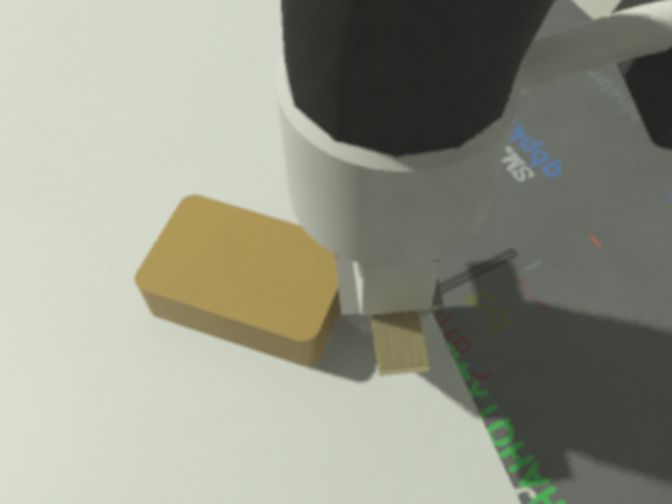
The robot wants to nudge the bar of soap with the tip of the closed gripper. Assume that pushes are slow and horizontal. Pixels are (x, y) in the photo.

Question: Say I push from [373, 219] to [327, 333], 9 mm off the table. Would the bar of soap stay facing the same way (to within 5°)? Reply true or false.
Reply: false
